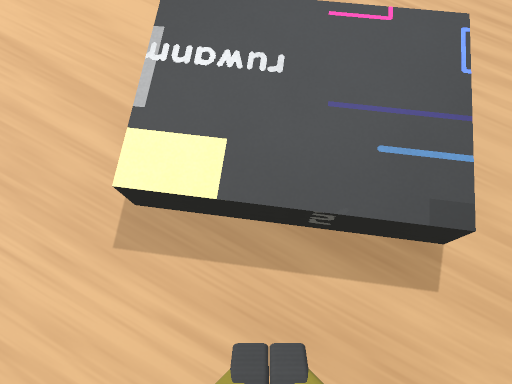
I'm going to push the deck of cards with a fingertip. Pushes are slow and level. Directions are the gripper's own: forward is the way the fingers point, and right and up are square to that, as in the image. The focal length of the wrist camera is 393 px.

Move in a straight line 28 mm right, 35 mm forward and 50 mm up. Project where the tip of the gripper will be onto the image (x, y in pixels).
(368, 120)

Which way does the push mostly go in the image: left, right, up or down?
up

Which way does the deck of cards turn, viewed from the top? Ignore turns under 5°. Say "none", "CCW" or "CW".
CCW

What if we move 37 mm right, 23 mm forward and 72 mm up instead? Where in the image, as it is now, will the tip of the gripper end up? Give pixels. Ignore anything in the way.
(429, 27)
